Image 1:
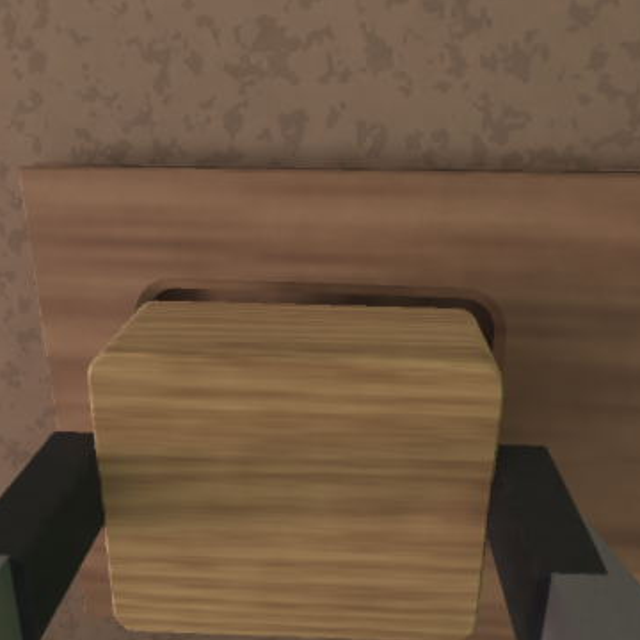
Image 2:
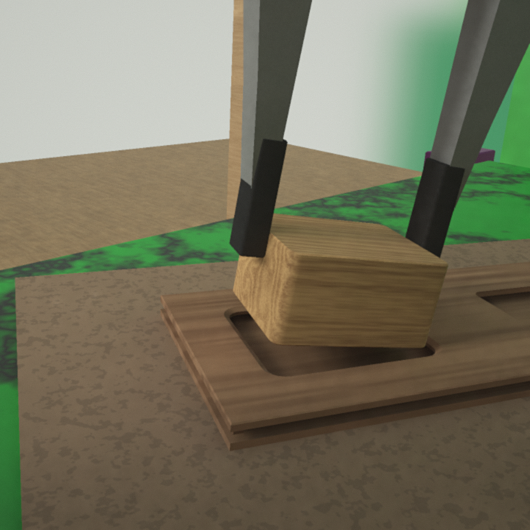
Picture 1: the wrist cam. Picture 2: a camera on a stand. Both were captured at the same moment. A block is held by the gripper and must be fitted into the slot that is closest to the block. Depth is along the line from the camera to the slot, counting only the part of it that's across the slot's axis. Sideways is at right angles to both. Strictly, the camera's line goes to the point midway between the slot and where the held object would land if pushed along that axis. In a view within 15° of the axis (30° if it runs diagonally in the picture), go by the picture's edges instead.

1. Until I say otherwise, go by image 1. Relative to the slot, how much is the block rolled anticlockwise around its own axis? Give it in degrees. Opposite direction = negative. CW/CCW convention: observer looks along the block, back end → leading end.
-1

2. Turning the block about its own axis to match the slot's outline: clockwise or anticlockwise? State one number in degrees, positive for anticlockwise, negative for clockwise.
1

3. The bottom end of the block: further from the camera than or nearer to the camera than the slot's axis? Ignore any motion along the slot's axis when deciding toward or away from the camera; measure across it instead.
Nearer

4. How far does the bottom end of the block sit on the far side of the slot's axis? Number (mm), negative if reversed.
-0.7

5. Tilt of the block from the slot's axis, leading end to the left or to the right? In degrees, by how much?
Left, 7°
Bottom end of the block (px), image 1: (304, 432)
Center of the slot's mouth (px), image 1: (315, 431)
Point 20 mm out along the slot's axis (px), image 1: (293, 475)
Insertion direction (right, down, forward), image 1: [0.17, -0.44, 0.88]
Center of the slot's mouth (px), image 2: (328, 329)
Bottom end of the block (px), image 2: (325, 317)
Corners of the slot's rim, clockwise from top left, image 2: (225, 310), (370, 295), (442, 351), (273, 375)
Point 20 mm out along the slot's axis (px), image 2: (333, 277)
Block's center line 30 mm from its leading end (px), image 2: (344, 237)
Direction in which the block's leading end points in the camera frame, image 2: [-0.19, 0.94, 0.30]
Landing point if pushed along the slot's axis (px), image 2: (324, 328)
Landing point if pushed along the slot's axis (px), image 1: (309, 424)

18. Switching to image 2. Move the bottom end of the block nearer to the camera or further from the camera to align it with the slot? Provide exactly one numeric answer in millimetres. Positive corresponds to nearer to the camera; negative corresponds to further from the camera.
0.6
